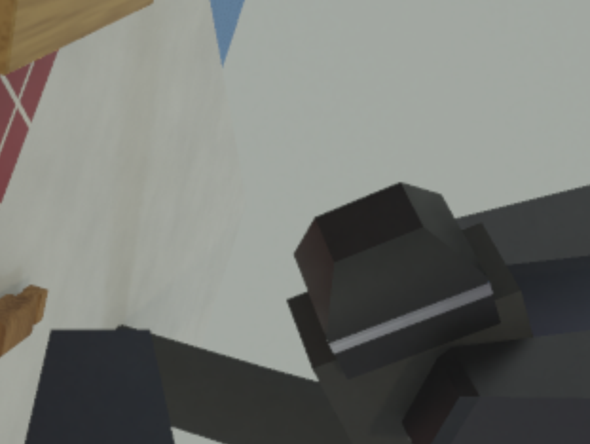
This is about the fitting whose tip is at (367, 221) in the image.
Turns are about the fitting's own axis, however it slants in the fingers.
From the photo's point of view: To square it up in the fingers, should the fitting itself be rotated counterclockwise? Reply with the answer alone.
Yes

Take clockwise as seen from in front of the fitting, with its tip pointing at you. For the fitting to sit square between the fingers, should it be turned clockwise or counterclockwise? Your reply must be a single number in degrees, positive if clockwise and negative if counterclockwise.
-3
